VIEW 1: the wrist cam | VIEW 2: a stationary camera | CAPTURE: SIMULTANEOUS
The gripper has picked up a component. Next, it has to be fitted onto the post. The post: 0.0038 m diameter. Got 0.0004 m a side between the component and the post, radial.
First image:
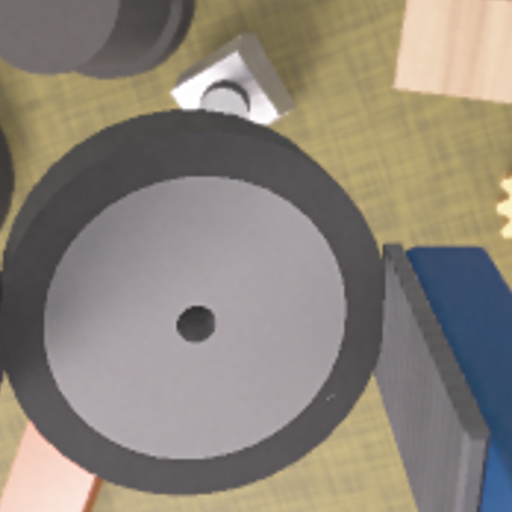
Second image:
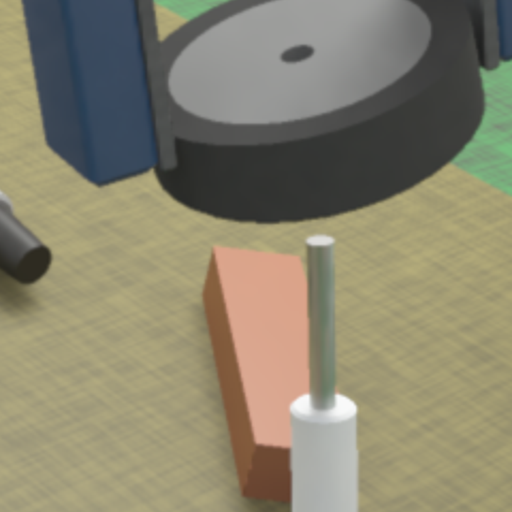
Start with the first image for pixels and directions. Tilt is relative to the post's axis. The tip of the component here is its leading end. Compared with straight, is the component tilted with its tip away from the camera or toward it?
It's tilted with its tip away from the camera.
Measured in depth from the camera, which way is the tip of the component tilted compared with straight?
Away from the camera
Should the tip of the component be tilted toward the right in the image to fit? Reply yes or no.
yes
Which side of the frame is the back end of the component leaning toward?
Right
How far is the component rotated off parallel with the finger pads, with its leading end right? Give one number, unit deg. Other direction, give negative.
-8
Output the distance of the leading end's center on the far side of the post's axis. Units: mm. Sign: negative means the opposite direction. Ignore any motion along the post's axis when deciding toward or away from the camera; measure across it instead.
-3
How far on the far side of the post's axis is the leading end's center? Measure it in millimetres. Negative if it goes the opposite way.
-3
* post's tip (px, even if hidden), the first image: (184, 247)
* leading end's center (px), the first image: (180, 286)
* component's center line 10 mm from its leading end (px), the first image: (193, 316)
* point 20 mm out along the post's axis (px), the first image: (165, 314)
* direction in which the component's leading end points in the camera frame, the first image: [-0.10, -0.35, 0.93]
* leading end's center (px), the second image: (316, 133)
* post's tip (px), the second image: (320, 240)
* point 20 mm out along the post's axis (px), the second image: (317, 104)
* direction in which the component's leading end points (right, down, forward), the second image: [0.31, 0.82, 0.47]
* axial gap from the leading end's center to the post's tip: 17 mm
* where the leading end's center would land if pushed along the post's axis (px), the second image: (318, 247)
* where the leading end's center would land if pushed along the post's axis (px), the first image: (195, 232)
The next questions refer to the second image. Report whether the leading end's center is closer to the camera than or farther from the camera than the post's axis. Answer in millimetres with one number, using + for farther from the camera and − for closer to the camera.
-3
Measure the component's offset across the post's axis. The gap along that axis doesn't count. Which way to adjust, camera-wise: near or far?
Far.
